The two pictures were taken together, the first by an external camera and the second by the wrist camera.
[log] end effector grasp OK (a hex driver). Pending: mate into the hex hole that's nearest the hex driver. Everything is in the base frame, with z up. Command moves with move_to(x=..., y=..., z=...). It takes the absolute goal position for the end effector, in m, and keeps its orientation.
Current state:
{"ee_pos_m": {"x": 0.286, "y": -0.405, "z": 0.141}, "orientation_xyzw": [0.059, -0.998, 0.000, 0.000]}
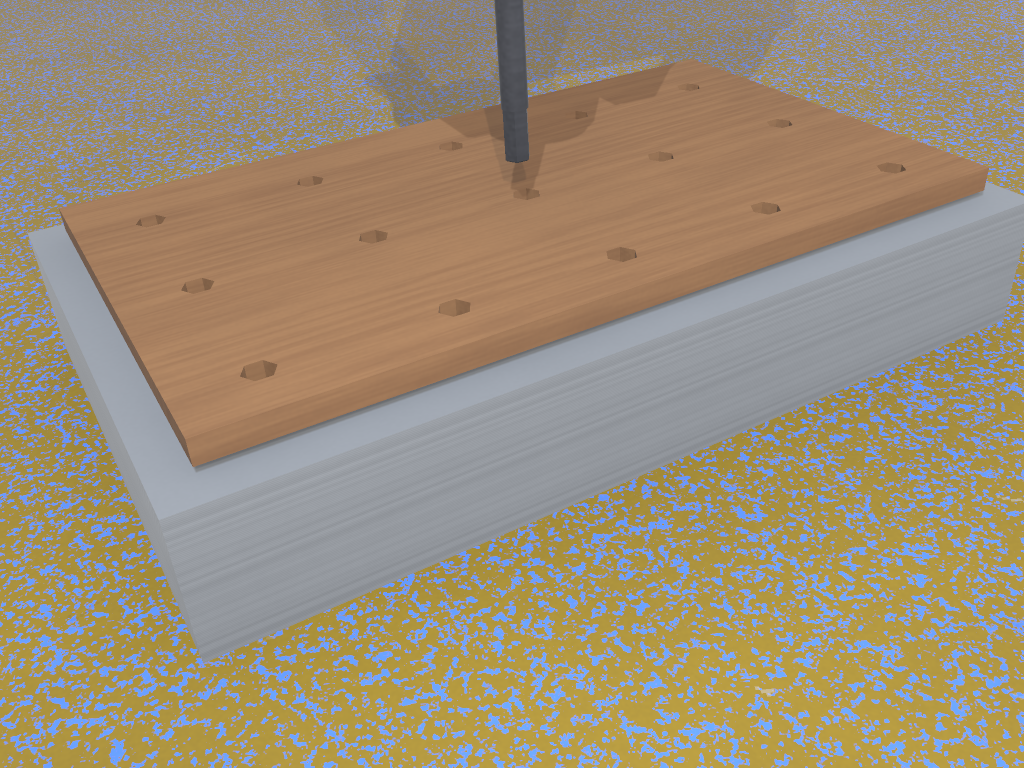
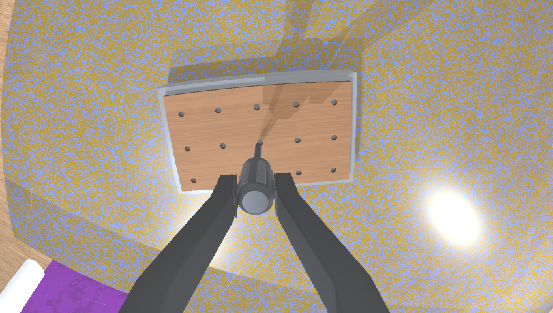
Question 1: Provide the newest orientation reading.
[0.059, -0.998, 0.000, 0.000]

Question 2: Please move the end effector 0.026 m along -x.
move_to(x=0.260, y=-0.405, z=0.141)
